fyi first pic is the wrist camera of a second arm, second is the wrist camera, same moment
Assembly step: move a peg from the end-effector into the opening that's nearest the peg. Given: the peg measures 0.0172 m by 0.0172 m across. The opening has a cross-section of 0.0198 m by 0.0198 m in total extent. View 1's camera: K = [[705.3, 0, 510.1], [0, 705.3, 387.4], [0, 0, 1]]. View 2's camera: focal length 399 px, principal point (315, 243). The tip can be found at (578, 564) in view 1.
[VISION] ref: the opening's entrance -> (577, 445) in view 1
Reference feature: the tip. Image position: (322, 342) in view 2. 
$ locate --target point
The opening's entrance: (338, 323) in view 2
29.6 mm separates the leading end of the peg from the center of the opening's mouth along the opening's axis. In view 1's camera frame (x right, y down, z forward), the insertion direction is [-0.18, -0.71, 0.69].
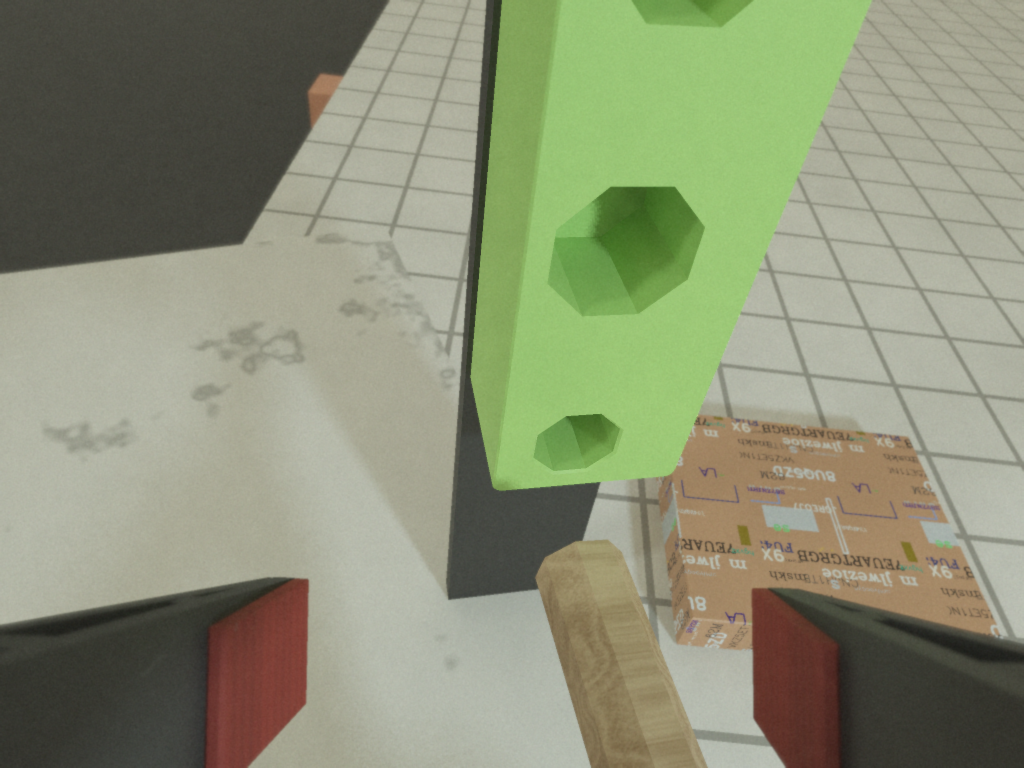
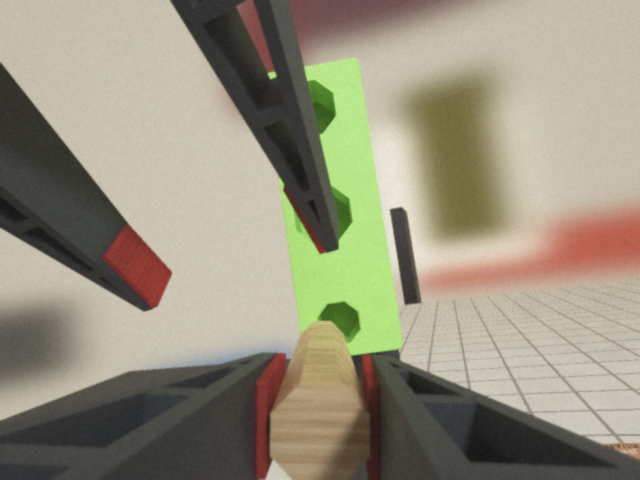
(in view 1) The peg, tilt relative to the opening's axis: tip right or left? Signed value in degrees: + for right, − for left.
-3.1

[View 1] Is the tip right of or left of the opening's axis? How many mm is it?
left, 7.2 mm

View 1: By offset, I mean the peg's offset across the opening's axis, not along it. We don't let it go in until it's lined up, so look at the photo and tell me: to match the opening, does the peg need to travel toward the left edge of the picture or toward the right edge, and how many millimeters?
Toward the right edge, 7.2 mm
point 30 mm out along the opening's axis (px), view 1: (612, 556)
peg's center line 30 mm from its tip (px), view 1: (629, 711)
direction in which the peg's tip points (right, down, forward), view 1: [-0.23, -0.69, 0.68]
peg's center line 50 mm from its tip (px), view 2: (321, 373)
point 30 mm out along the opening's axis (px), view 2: (338, 334)
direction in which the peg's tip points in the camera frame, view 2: [0.02, 0.07, 1.00]
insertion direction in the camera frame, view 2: [0.07, 0.05, 1.00]
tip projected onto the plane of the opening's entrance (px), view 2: (325, 330)
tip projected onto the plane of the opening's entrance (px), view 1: (547, 454)
